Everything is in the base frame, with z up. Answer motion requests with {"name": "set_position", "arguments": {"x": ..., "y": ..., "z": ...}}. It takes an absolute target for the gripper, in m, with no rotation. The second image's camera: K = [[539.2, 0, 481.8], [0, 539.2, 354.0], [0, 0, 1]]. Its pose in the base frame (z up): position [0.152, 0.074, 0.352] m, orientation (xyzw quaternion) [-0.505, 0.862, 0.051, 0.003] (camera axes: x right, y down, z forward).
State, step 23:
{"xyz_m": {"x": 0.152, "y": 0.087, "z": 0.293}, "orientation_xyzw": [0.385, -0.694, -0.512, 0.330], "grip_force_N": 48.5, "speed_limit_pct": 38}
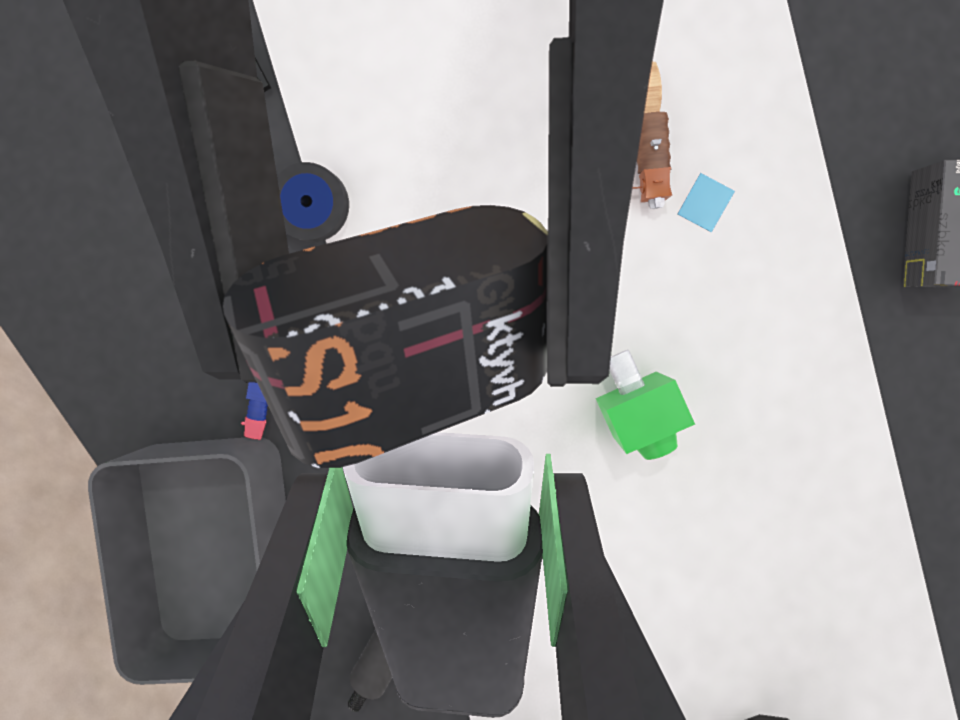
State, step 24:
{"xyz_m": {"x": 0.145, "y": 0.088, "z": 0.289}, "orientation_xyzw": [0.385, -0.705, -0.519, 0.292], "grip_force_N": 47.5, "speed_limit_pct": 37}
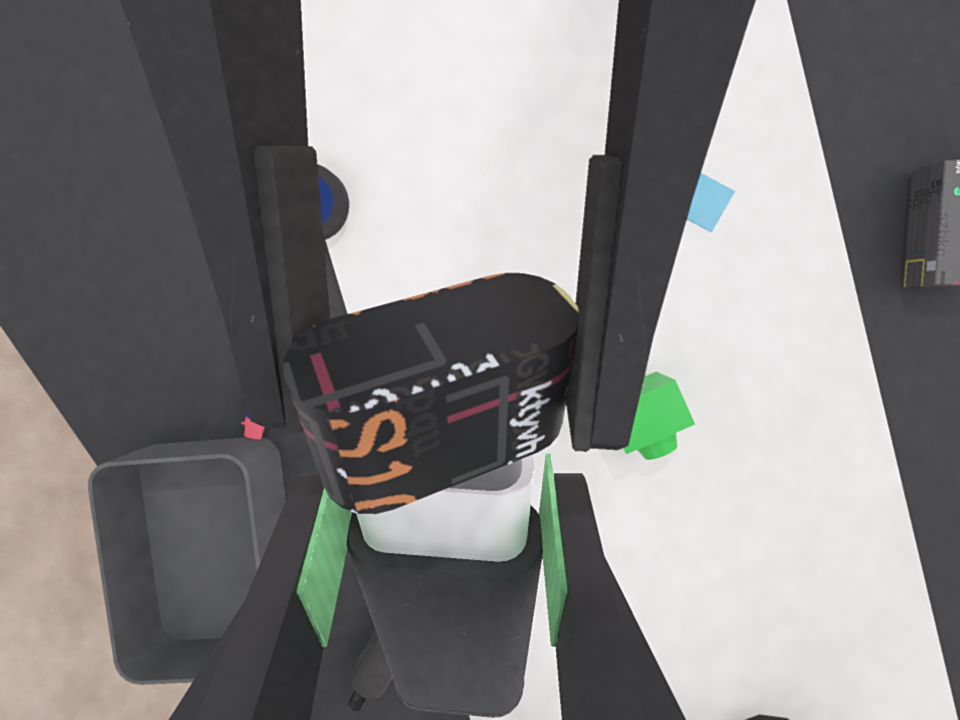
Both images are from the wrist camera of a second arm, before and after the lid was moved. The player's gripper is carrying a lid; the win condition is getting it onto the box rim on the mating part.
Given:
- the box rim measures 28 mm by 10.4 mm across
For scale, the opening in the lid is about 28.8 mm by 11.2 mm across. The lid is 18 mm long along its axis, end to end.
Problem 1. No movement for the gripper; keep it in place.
{"name": "set_position", "arguments": {"x": 0.145, "y": 0.088, "z": 0.289}}

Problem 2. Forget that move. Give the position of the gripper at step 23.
{"x": 0.152, "y": 0.087, "z": 0.293}

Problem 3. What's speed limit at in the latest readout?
37%
